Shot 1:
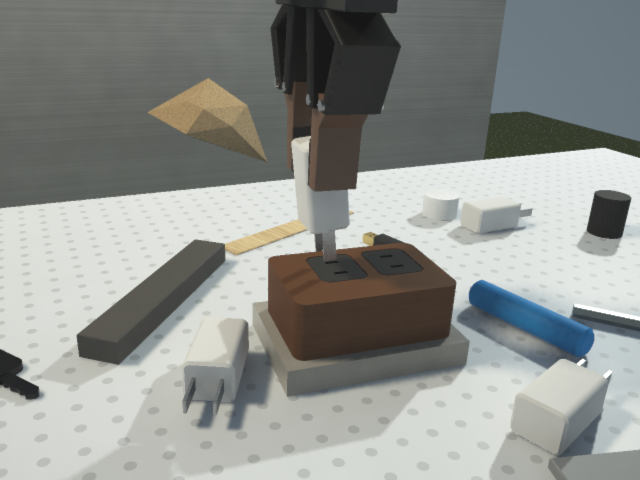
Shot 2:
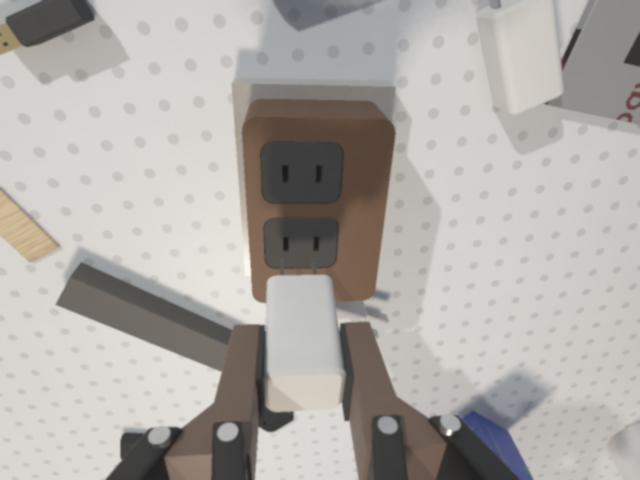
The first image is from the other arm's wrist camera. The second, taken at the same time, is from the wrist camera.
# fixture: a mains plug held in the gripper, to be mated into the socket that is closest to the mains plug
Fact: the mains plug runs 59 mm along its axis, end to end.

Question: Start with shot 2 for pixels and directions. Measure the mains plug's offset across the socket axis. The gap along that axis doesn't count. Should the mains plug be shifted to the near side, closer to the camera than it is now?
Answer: Yes

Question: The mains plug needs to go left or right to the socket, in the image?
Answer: Right

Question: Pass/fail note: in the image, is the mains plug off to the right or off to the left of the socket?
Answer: Off to the left

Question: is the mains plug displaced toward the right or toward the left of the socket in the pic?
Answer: toward the left

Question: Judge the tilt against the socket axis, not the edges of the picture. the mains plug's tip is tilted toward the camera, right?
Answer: yes

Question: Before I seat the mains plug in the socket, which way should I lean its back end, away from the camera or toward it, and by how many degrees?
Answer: Toward the camera, by 6 degrees.

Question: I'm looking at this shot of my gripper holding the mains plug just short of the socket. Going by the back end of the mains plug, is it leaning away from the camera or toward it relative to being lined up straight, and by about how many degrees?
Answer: Away from the camera, 6°
